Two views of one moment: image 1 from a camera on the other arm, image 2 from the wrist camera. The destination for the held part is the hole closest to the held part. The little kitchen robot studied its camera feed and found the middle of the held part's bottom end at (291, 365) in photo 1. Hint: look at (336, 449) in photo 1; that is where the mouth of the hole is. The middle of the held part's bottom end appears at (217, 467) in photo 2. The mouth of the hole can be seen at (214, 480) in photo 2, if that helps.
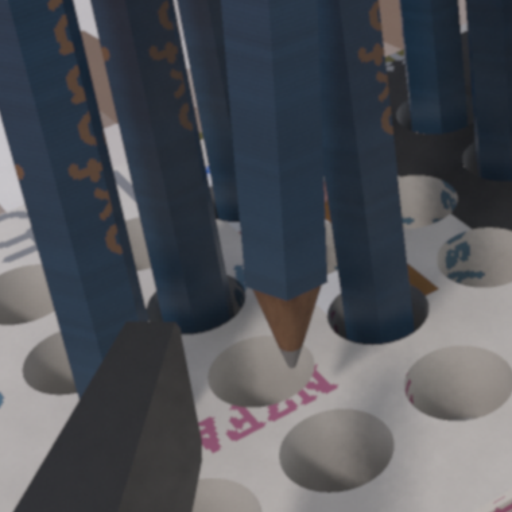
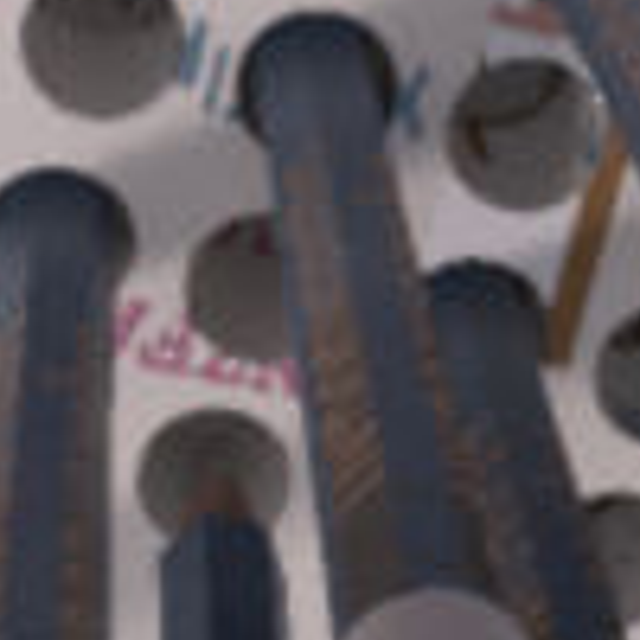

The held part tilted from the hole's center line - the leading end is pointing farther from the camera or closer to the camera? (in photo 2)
Closer
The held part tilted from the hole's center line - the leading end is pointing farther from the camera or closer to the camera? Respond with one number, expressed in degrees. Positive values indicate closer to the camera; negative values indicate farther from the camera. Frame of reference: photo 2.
+7
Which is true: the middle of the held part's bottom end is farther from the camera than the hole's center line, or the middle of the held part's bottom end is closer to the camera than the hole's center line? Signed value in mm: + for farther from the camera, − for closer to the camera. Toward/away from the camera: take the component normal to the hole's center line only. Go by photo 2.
-5
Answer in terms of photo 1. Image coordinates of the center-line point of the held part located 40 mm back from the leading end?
(271, 27)
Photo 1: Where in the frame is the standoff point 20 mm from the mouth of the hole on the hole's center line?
(312, 294)
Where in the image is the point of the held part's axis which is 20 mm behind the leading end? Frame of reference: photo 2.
(225, 623)
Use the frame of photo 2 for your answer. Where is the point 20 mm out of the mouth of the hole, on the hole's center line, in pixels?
(222, 598)
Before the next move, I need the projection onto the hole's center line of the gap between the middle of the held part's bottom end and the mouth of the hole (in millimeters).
9 mm
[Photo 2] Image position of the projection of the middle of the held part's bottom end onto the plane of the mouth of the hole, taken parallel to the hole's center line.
(214, 419)
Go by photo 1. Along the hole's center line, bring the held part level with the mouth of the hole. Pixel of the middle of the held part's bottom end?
(302, 429)
